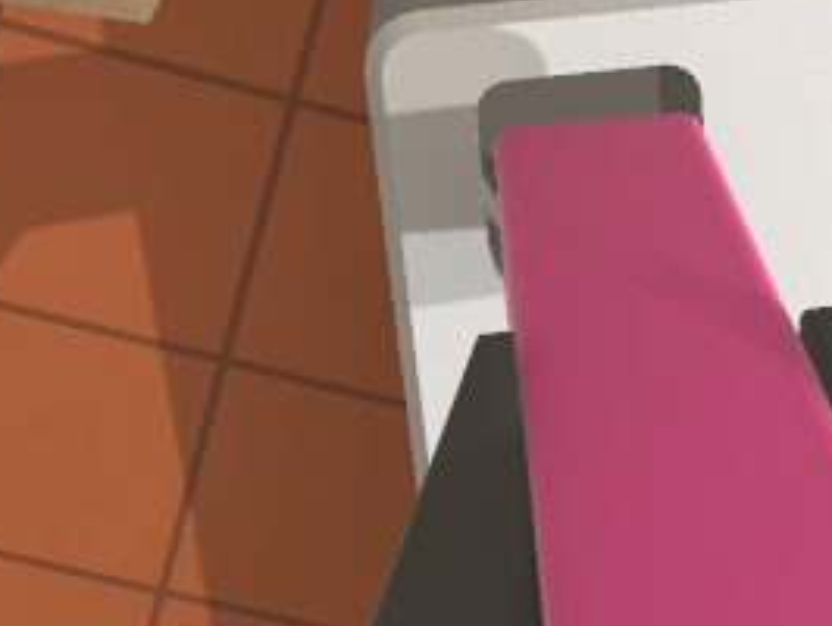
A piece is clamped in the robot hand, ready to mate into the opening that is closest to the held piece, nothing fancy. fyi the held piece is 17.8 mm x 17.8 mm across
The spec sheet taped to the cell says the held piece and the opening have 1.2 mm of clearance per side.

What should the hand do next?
It's lined up and straight, so slide it straight in.
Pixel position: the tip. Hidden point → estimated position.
(601, 211)
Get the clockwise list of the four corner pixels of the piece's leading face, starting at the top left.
(502, 132), (691, 117), (696, 287), (514, 301)
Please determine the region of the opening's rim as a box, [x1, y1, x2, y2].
[471, 60, 710, 290]
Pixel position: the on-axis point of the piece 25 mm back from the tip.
(637, 351)
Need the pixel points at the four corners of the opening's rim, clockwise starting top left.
(471, 84), (700, 60), (710, 269), (493, 290)
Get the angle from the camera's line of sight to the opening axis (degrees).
22
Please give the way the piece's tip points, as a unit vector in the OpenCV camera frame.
[-0.01, -0.35, 0.94]
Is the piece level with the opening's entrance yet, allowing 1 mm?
no
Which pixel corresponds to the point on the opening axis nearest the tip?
(601, 205)
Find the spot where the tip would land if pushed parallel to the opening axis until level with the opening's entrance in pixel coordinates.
(594, 184)
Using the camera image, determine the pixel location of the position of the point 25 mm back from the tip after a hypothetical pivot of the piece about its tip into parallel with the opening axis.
(636, 345)
